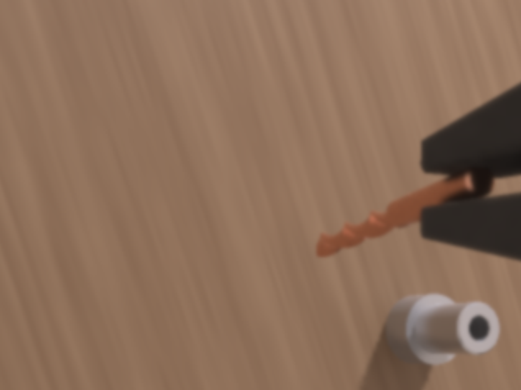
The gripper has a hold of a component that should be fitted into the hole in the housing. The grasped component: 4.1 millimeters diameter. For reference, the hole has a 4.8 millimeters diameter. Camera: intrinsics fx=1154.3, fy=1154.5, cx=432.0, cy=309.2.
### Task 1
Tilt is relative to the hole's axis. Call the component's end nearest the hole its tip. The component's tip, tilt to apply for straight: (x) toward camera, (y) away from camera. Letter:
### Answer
x
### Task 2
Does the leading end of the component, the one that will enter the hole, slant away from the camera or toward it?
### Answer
away
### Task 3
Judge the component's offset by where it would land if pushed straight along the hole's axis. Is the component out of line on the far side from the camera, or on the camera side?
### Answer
On the camera side, 34.2 mm.
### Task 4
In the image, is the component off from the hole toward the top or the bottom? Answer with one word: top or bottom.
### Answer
top
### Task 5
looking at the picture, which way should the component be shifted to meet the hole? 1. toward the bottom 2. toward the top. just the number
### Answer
1
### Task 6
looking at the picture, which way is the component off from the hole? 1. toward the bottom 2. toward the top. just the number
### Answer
2
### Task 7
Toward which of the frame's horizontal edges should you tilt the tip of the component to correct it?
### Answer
Toward the top edge
